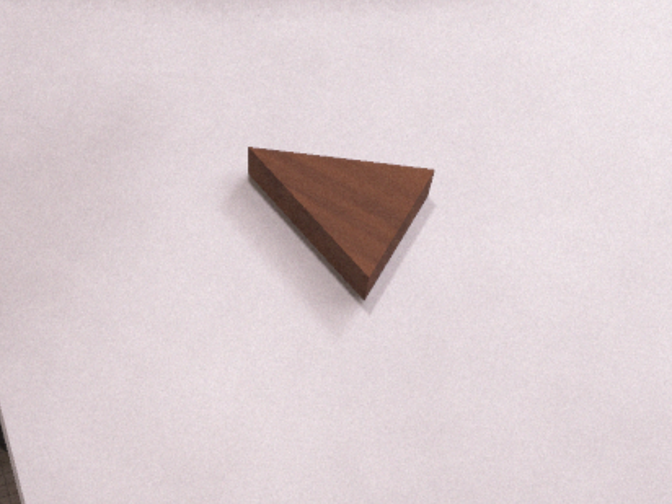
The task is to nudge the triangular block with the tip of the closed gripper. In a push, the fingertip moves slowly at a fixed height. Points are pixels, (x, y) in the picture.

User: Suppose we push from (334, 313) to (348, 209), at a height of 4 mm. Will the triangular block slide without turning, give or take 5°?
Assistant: No.
